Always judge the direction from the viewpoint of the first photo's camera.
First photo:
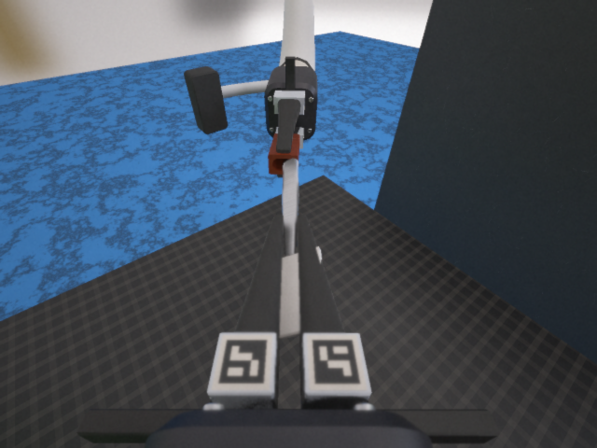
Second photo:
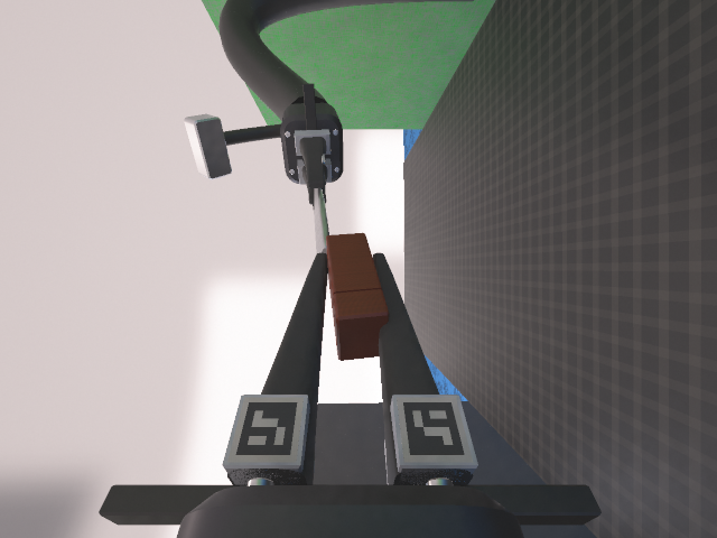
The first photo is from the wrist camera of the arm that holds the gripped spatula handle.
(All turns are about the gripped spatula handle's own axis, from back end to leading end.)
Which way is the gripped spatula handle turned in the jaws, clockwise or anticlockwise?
anticlockwise
